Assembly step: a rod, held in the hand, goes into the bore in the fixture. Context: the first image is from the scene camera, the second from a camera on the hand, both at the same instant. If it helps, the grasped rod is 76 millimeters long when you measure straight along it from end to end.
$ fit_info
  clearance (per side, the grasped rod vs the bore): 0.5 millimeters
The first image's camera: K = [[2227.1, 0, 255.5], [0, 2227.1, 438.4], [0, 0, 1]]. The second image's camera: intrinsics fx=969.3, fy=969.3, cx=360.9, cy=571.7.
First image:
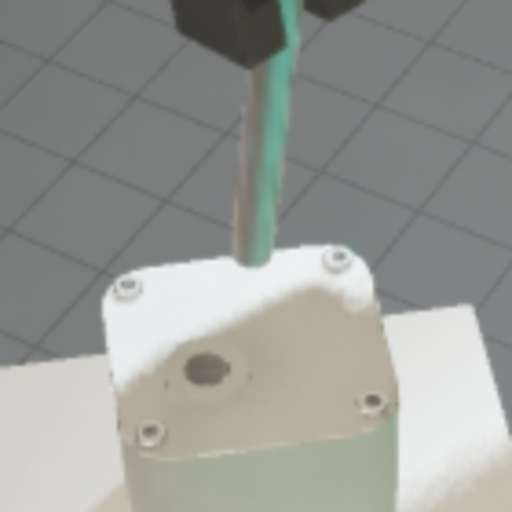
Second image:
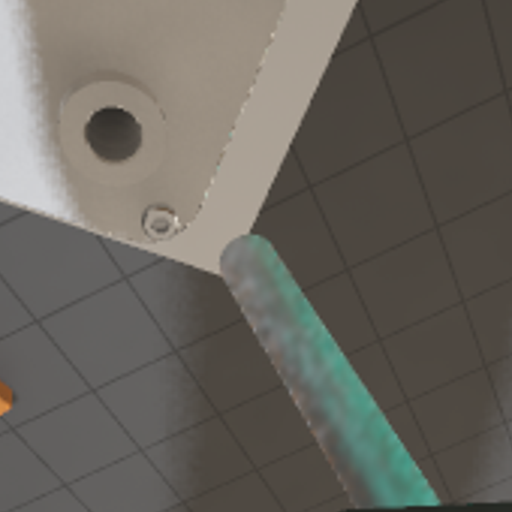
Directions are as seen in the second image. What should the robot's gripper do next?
Tilt the rod's tail end 10° left, pivoting on its tip. Move the rod 13 mm left and 1 mm to the far side. Then guide it straight in.
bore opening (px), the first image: (206, 368)
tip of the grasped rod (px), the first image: (251, 251)
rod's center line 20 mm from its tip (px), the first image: (259, 174)
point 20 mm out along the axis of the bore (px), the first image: (200, 291)
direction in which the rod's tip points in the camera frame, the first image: [-0.07, 0.52, 0.85]
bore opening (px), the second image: (114, 135)
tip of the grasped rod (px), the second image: (247, 261)
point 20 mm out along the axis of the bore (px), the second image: (124, 205)
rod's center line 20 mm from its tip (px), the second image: (306, 357)
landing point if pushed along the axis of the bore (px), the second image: (205, 113)
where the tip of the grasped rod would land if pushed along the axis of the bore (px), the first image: (259, 408)
